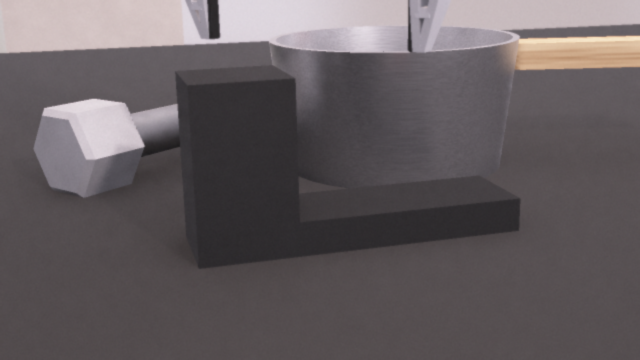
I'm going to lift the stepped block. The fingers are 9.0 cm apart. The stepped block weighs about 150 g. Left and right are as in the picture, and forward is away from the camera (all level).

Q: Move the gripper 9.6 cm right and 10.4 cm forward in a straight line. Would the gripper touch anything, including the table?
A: No
